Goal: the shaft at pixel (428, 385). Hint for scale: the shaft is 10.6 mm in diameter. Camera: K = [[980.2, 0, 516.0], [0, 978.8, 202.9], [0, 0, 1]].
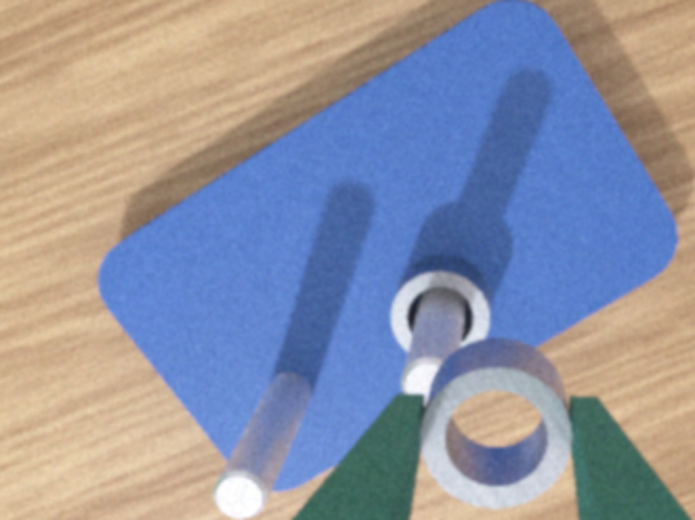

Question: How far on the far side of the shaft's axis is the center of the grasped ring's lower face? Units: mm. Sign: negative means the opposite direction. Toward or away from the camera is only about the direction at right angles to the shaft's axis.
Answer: -11.6
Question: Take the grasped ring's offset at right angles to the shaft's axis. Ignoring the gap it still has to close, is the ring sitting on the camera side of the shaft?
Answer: Yes
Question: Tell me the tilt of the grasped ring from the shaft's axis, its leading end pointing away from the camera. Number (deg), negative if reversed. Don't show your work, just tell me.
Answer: +3
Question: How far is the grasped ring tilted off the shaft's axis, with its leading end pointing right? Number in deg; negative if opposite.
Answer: 0
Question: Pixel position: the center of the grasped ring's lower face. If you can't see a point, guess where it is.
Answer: (497, 402)
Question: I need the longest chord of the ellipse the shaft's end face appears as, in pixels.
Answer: 45 px
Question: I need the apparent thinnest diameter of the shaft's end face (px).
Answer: 41 px
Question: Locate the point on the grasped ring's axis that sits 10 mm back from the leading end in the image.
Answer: (496, 429)
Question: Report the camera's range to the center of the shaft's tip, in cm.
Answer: 18.9 cm
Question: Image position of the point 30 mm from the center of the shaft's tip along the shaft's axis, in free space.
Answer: (414, 465)
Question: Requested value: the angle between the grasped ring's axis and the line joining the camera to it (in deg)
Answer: 23°
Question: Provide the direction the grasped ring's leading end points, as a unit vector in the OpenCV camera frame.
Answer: [-0.01, -0.20, 0.98]
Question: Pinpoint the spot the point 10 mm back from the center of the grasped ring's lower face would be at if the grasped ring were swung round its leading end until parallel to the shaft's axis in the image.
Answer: (496, 432)
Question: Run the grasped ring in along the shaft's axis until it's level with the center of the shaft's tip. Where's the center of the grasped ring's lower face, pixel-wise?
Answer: (498, 334)
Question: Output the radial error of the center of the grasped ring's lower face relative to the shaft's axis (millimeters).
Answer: 16.7 mm
